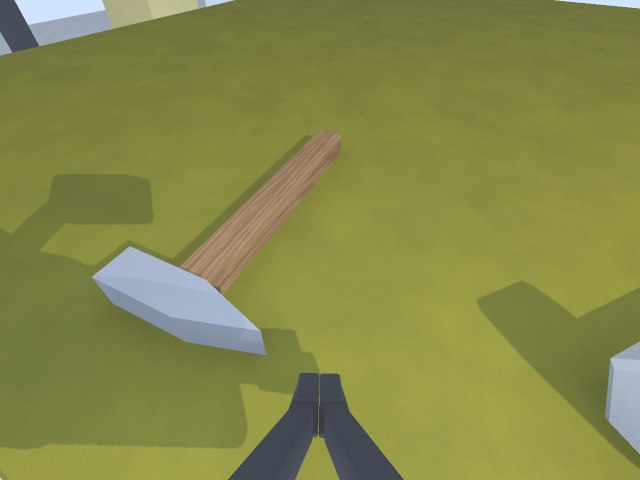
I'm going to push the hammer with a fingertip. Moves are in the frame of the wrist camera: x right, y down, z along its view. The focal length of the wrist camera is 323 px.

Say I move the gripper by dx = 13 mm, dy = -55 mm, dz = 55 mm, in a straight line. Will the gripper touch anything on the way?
No
